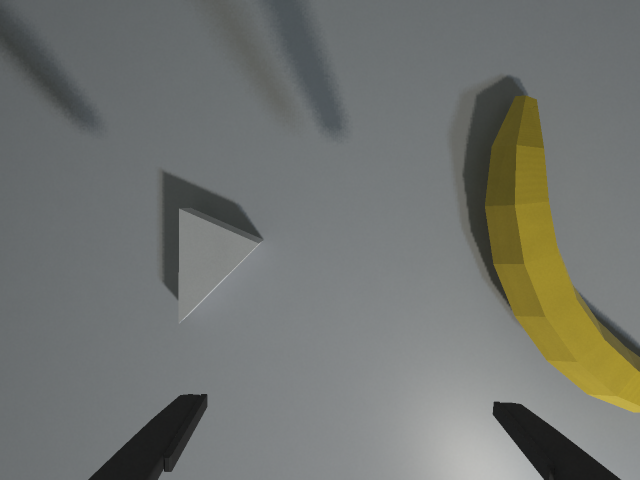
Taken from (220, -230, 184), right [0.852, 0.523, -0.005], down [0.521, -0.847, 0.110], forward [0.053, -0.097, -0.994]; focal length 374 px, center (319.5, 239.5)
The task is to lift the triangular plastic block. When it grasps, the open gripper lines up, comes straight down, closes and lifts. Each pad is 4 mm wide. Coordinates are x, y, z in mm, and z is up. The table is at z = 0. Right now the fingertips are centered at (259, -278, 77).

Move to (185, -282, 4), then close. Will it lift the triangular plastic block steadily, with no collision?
Yes.

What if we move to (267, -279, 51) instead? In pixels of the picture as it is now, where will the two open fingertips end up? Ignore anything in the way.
(247, 373) and (478, 379)

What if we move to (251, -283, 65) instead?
(189, 381) and (447, 388)

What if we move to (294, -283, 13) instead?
(306, 373) and (486, 378)

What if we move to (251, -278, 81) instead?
(178, 394) and (476, 402)

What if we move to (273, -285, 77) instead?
(236, 441) and (517, 448)

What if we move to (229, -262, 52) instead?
(177, 285) and (417, 291)

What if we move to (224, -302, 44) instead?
(124, 360) and (345, 365)

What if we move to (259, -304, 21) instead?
(215, 379) and (404, 384)
